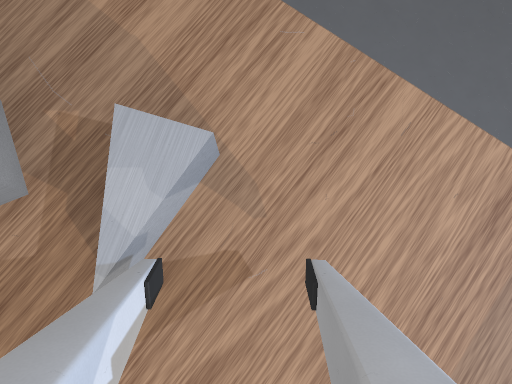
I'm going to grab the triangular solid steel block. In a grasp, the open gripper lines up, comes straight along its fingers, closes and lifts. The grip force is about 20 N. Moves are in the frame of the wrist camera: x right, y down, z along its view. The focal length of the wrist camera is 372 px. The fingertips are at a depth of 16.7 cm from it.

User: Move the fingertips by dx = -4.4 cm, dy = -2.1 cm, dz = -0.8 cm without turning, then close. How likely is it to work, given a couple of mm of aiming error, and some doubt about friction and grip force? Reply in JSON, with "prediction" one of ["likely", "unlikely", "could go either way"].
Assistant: {"prediction": "unlikely"}

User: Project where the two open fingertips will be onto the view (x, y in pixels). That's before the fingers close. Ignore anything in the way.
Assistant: (55, 224) and (204, 225)
